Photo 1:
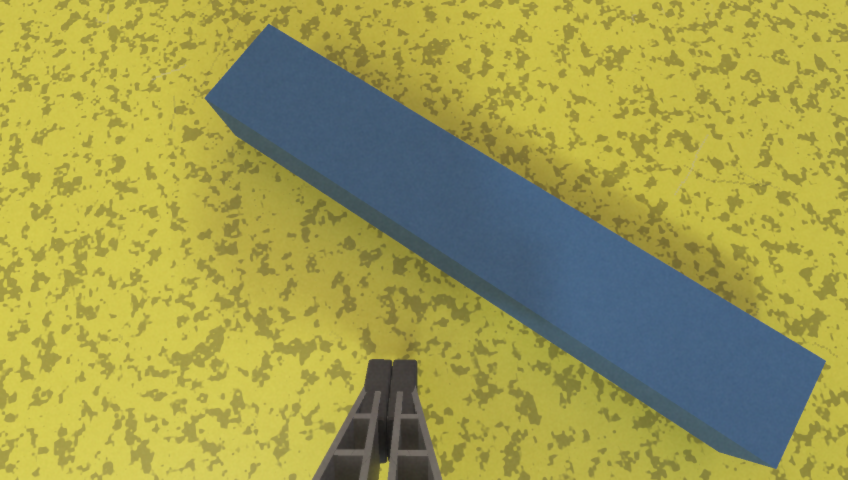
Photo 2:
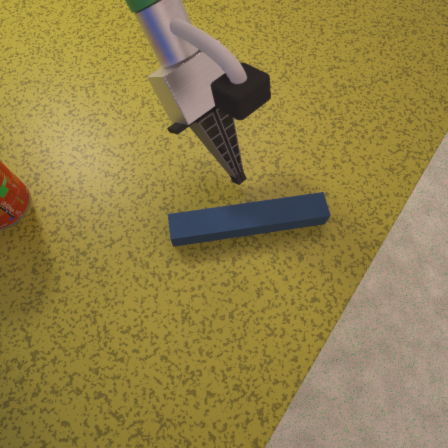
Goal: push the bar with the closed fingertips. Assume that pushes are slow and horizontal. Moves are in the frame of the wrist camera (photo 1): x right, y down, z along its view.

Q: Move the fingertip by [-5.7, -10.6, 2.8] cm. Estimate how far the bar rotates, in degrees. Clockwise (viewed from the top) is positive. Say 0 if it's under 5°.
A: 11

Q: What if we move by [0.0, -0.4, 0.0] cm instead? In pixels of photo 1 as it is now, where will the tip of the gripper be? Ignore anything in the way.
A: [393, 366]

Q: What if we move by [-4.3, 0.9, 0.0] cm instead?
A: [245, 412]
